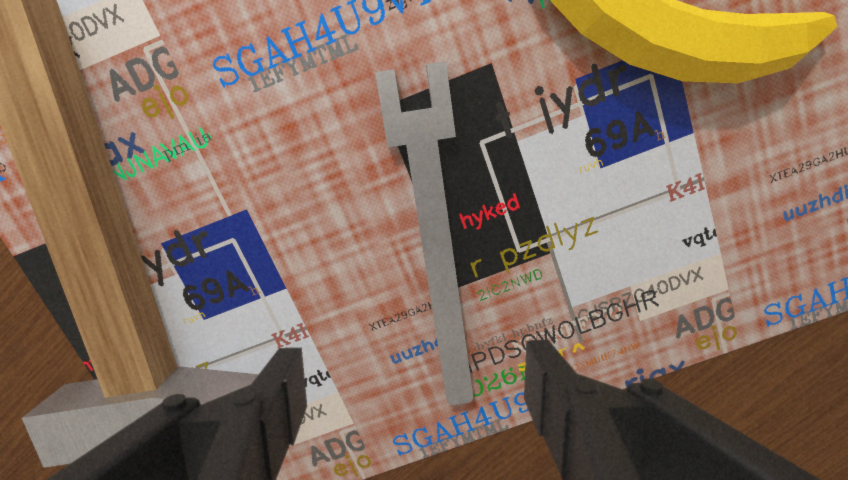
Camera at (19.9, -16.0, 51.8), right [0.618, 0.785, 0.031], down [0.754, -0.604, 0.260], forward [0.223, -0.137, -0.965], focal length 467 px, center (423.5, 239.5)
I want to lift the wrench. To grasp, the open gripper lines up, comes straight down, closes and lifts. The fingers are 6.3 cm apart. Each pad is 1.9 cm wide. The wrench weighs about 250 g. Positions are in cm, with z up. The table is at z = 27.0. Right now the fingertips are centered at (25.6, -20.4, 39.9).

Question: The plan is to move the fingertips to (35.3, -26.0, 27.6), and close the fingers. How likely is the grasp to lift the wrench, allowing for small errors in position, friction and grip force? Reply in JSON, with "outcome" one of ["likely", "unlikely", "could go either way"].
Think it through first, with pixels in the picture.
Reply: Open fingertips: (386, 429) and (490, 425)
Their height above the table: 0.6 cm
Way in: clear.
Between the pads: nothing. They close 0.8 cm to the side of it.
Answer: {"outcome": "unlikely"}

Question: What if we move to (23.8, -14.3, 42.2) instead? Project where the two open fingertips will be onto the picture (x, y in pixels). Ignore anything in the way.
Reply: (439, 216) and (733, 209)

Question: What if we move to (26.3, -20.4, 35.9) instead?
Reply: (340, 331) and (509, 326)

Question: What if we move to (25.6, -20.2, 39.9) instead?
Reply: (309, 373) and (530, 366)

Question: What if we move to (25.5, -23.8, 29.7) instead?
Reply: (296, 303) and (420, 300)
